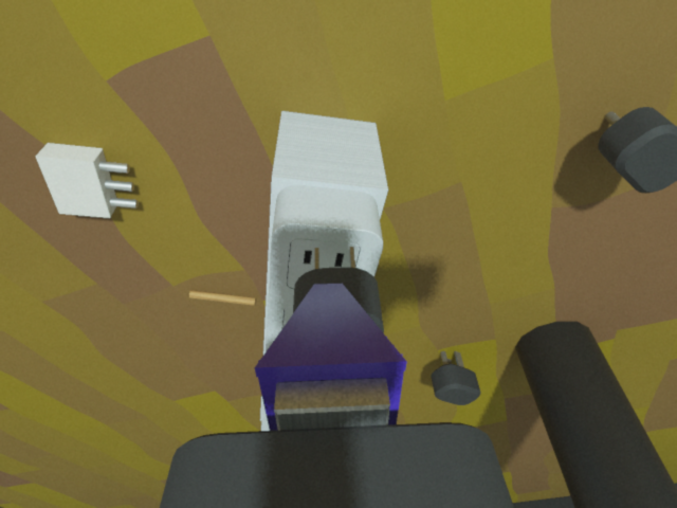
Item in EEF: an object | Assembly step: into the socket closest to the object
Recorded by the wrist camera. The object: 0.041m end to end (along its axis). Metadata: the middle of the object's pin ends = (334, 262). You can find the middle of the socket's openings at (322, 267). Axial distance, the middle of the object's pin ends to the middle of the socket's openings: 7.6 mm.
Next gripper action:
Turn the object 9° clockwise, as seen from its back end. Shift the object 5.0 mm left and 10.6 mm farther from the camera. Then slide it straight in.
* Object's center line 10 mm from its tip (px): (335, 281)
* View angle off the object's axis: 45°
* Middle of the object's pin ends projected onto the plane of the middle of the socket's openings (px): (334, 248)
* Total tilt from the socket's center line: 1°
